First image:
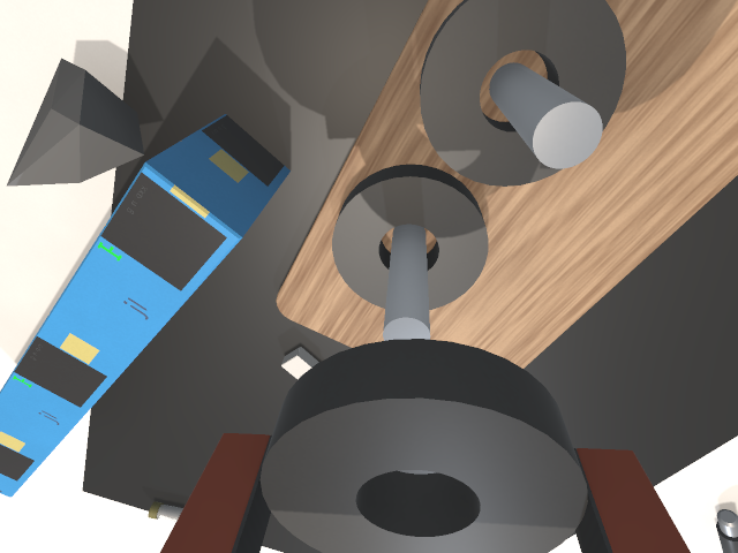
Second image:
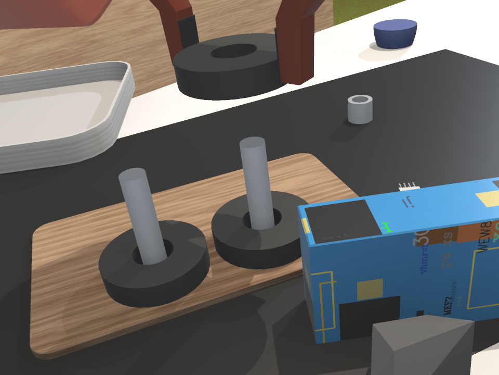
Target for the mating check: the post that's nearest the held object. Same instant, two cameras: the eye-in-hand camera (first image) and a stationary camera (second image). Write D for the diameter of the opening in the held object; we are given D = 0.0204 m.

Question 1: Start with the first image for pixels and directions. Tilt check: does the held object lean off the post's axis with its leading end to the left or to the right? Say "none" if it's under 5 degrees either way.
none

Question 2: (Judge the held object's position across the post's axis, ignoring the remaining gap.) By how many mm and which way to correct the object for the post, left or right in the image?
2.5 mm left

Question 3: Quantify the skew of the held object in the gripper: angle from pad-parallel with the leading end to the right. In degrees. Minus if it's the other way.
0

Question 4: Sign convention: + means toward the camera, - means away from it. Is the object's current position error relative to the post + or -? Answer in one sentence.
The error is +.

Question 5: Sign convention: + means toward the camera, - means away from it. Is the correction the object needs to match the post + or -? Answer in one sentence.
The correction is -.
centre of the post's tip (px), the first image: (406, 335)
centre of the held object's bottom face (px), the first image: (416, 442)
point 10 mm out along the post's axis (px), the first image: (405, 364)
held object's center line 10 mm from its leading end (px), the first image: (417, 494)
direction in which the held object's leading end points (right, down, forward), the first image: [0.09, -0.55, 0.83]
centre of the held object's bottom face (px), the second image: (237, 77)
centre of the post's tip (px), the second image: (252, 142)
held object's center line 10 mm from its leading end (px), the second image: (234, 55)
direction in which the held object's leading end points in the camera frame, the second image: [0.12, 0.85, 0.51]
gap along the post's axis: 31.5 mm
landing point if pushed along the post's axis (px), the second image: (246, 142)
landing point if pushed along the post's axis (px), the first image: (416, 332)
